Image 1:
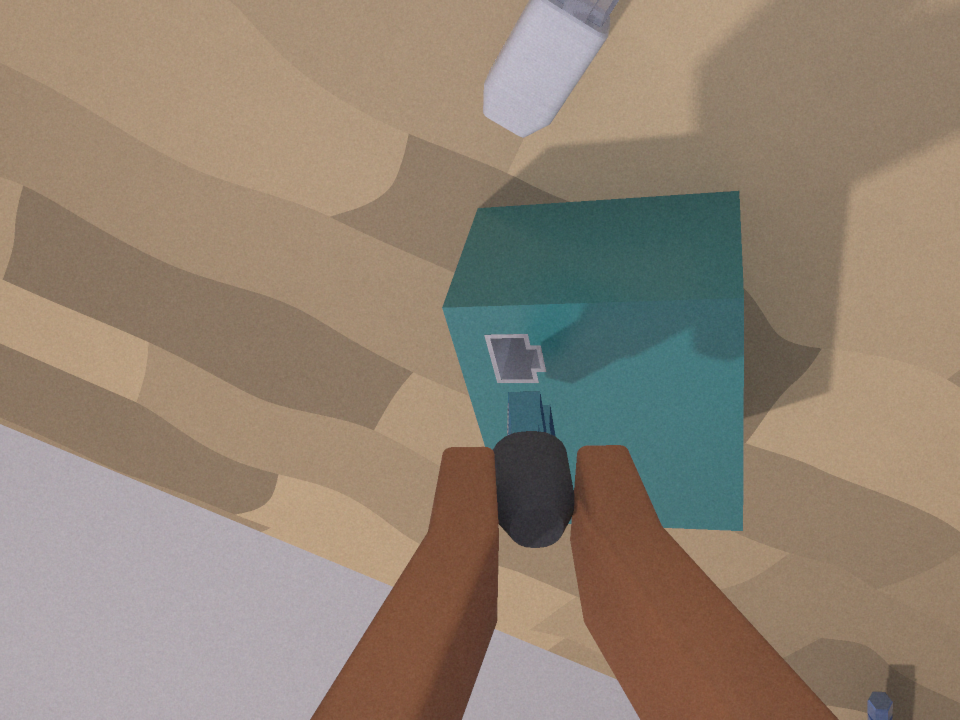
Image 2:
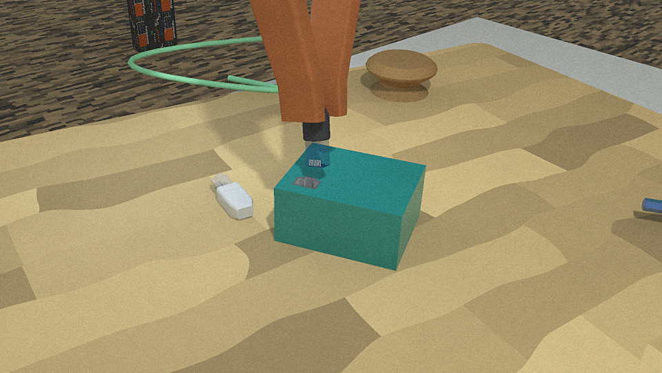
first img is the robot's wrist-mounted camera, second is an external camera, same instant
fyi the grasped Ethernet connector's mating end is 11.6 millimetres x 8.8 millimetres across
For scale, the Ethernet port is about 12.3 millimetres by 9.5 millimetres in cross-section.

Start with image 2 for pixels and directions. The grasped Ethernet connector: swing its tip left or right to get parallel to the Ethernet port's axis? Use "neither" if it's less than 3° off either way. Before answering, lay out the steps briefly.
Tip at [318, 165]
20 mm back along its center line: [316, 130]
If it were straight, that would be at [319, 133]
The difference has a component of 2.8 px left
At about 1.82 px/mm, that's 2.8 / 1.82 = 1.5 mm
Its rear end leans asin(1.5 / 20) = 4° that way, so its tip points right
Answer: Left

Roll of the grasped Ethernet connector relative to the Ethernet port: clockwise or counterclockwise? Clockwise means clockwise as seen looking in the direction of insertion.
Clockwise

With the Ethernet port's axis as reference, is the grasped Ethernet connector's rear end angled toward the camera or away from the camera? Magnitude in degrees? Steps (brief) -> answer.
If it were straight, the grasped Ethernet connector would be seen about 60° from end-on
It's seen about 78° from end-on
Its rear end leans 78 - 60 = 18° away from the camera, so its tip points toward the camera
Answer: Away, 18°

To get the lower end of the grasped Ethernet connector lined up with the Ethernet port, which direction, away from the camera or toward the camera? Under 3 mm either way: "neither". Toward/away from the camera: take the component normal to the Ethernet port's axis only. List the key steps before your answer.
Image 2: tip at [318, 165], Ethernet port at [306, 182]
Image 1: tip at [523, 414], Ethernet port at [512, 359]
Let g be the gap along the axis, d the offset away from image 2's camera, and s the offset to the right in image 2
s ≈ 6.4 mm
In image 2 it looks 9.8 mm out along the axis: 0.86 g + 0.52 d - 0.01 s = 9.8
In image 1 it looks 10.6 mm out along the axis: 0.71 g - 0.46 d + 0.53 s = 10.6
Solving: g = 10.8 mm, d = 1.1 mm
Answer: neither
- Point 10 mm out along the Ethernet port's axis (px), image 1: [503, 392]
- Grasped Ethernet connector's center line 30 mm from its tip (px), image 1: [534, 512]
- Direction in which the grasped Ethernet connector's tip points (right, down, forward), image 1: [-0.03, -0.51, 0.86]
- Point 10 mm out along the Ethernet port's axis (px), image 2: [306, 167]
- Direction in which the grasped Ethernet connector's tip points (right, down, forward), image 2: [0.05, 0.97, 0.24]
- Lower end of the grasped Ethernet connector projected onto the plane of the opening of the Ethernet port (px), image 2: [317, 182]
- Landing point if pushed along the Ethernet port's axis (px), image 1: [531, 377]

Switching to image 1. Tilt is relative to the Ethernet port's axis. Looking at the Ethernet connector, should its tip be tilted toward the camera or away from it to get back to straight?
toward
